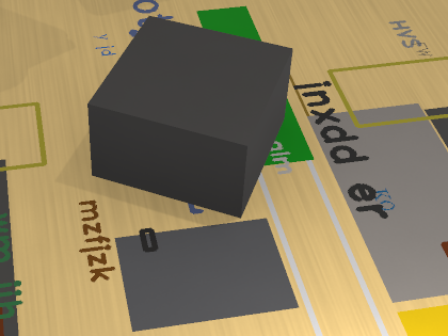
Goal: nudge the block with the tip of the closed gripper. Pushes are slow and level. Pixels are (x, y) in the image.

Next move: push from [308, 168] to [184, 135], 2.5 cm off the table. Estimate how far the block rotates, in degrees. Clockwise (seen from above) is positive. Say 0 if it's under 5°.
34
